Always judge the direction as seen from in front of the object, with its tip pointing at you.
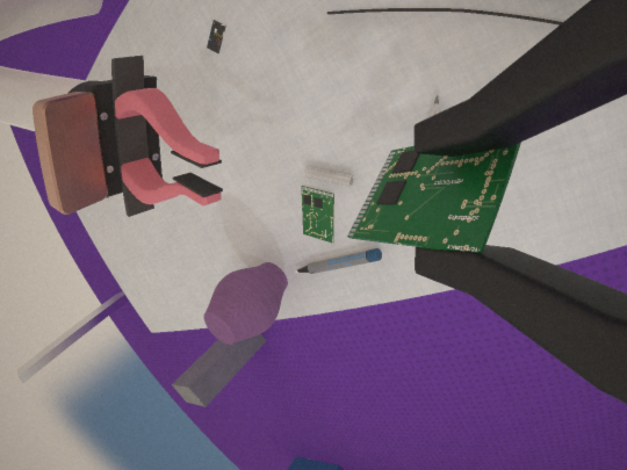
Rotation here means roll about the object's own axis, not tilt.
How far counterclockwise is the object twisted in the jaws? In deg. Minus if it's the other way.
31.9
